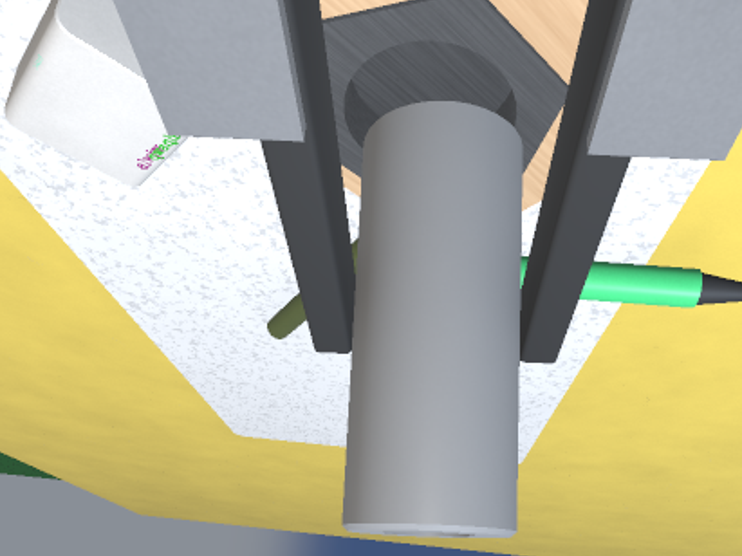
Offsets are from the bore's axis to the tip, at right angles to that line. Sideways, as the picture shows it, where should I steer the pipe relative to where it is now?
Further left
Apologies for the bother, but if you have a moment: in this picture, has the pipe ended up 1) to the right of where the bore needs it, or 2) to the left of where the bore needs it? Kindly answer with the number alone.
1
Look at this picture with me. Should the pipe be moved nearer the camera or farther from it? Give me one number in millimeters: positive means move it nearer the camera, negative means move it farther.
+5.6 mm
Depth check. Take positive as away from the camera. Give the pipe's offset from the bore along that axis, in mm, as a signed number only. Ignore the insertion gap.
+5.6
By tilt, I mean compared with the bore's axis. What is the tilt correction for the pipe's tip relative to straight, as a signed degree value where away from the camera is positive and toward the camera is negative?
+9°
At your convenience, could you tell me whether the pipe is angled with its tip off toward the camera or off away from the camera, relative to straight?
Toward
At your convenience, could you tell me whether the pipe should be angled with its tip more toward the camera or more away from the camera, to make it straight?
Away
